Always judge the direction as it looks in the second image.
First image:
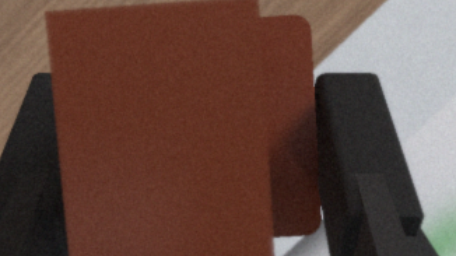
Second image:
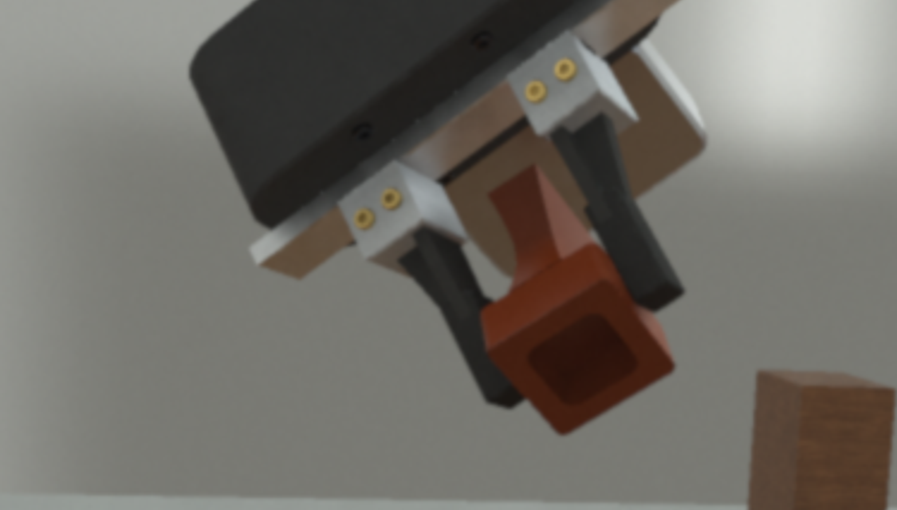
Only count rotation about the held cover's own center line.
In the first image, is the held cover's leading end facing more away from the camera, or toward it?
away
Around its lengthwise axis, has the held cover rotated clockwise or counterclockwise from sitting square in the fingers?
clockwise
